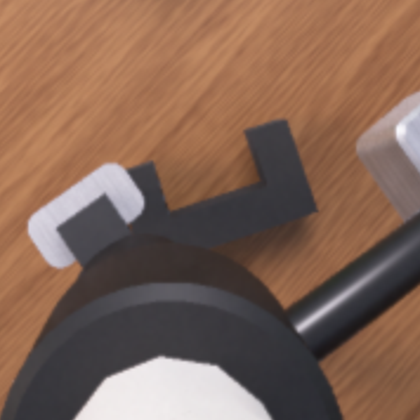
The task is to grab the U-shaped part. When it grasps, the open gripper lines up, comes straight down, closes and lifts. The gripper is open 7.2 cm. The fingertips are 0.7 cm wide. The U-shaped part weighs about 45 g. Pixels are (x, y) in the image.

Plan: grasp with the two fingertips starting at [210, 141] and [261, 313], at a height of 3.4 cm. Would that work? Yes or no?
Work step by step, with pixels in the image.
Way in: clear.
Between the pads: nothing. They close 1.0 cm short of it.
Answer: No
